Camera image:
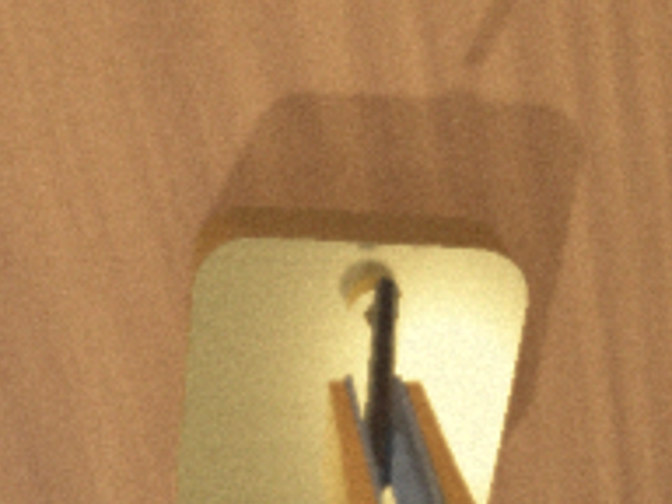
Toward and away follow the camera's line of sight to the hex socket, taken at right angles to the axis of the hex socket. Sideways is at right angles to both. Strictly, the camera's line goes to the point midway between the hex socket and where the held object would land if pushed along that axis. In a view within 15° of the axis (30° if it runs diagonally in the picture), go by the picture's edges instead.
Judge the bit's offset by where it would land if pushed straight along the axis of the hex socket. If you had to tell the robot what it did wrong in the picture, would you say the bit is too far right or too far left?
I'd say it's too far right.

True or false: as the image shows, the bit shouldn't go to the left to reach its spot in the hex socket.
False

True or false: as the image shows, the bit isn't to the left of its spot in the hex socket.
True

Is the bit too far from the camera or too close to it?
Too close to the camera, by 5.6 mm.

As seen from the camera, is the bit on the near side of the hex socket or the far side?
near

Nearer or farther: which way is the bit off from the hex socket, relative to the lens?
Nearer

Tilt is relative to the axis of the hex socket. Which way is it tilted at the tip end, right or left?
right

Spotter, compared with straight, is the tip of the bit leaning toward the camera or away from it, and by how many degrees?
Away from the camera, 4.3°

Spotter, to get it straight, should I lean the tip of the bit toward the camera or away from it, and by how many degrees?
Toward the camera, 4.3°

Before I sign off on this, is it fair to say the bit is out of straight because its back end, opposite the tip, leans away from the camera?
No
